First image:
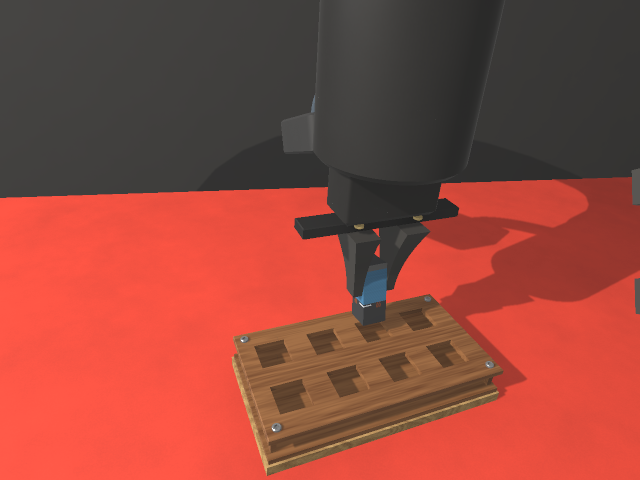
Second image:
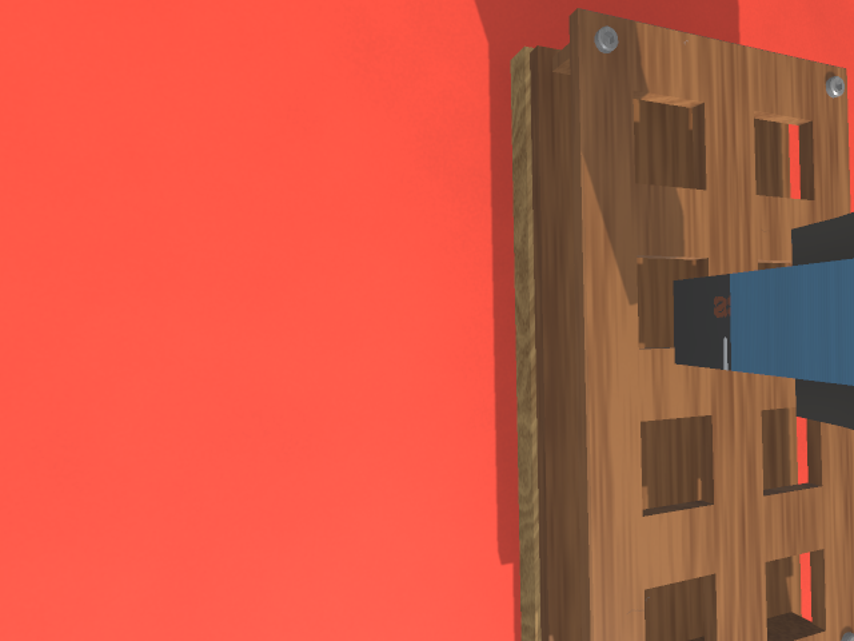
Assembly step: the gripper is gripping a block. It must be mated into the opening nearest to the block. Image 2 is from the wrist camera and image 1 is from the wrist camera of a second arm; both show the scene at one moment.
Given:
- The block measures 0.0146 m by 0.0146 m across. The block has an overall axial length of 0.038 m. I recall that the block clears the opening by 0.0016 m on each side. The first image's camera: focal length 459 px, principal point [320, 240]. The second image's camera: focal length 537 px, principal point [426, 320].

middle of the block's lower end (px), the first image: [368, 317]
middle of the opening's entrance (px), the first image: [373, 329]
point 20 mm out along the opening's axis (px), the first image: [377, 303]
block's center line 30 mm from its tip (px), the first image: [369, 272]
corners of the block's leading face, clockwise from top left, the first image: [353, 314], [373, 310], [384, 320], [363, 325]
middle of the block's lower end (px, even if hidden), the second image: [709, 321]
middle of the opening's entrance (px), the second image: [674, 302]
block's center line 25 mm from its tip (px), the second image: [839, 321]
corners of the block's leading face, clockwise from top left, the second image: [674, 283], [742, 283], [743, 359], [675, 361]
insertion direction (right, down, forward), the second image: [-0.34, 0.02, 0.94]
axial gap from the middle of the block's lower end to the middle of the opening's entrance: 9.2 mm
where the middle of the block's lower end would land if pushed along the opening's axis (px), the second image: [669, 322]
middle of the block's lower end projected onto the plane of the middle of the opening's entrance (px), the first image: [366, 329]
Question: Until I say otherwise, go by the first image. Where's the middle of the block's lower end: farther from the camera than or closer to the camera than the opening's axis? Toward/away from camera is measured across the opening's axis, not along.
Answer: closer
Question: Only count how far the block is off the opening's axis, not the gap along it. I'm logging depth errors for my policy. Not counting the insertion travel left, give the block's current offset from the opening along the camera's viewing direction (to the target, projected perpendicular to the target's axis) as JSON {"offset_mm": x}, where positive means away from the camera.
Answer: {"offset_mm": -1.0}
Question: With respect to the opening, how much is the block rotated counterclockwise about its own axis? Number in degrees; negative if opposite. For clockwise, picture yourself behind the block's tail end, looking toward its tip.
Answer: 0
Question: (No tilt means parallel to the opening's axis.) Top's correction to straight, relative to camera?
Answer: 8° toward the camera.
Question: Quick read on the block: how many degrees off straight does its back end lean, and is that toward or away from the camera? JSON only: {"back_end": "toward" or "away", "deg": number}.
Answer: {"back_end": "away", "deg": 8}
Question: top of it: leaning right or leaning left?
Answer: left
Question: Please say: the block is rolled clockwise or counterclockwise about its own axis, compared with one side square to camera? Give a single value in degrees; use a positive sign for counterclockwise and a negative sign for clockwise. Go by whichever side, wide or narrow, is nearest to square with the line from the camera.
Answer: 28
